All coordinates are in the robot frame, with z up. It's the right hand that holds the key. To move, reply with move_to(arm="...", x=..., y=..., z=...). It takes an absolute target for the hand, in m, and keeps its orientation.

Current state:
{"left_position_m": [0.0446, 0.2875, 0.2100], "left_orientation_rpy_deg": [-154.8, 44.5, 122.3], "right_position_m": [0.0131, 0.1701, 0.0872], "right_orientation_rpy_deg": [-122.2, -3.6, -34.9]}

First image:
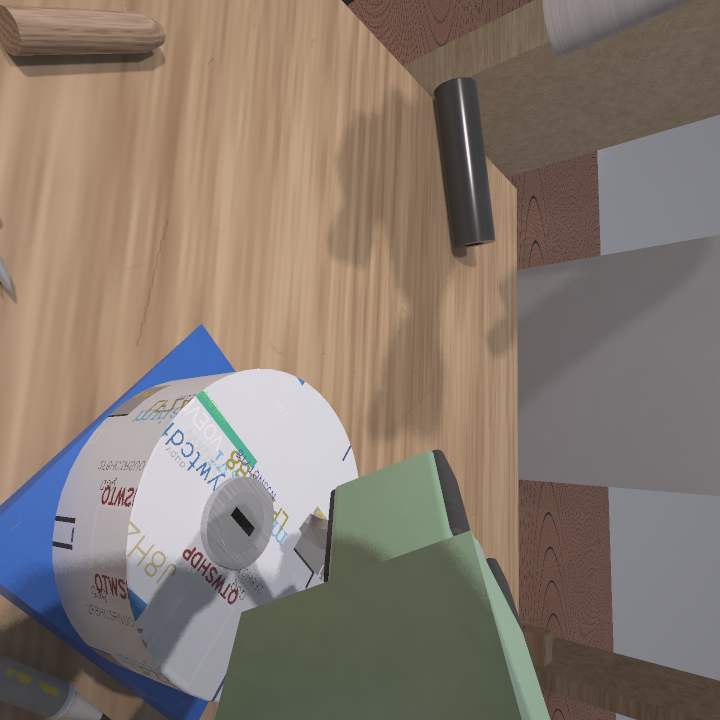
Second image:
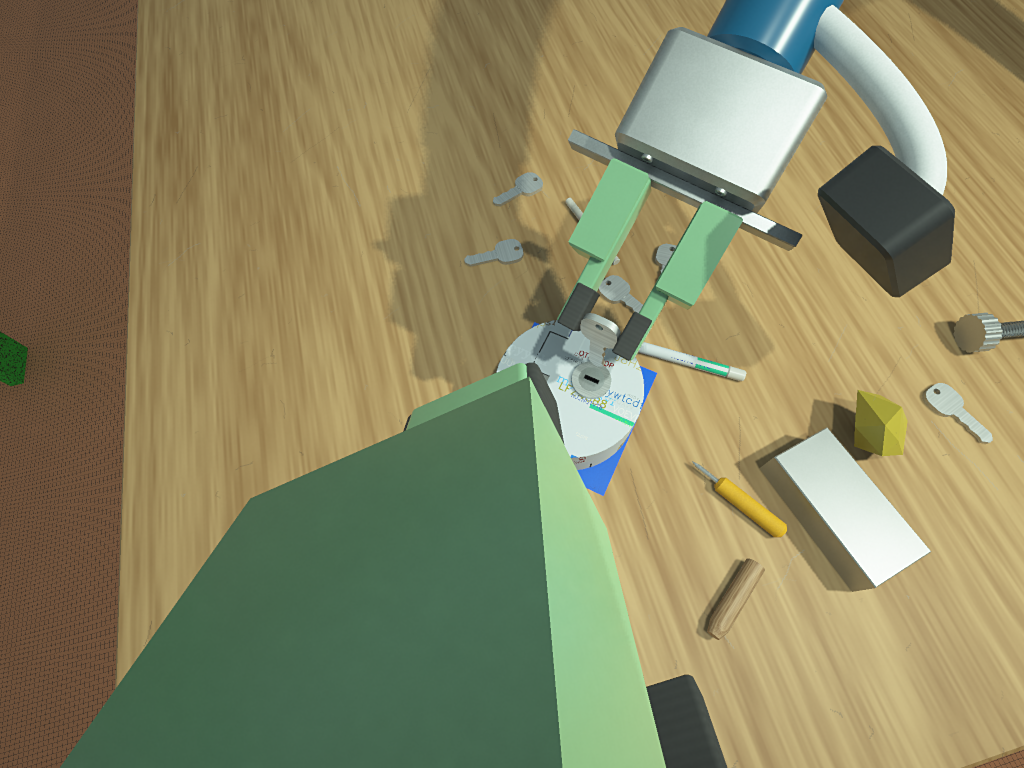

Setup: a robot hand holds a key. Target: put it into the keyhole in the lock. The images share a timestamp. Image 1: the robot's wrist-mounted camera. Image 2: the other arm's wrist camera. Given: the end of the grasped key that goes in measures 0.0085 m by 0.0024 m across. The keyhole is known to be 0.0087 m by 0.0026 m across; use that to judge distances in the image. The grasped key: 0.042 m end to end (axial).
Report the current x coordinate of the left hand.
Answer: 0.0446 m

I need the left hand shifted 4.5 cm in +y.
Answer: move_to(arm="left", x=0.0446, y=0.3325, z=0.2100)
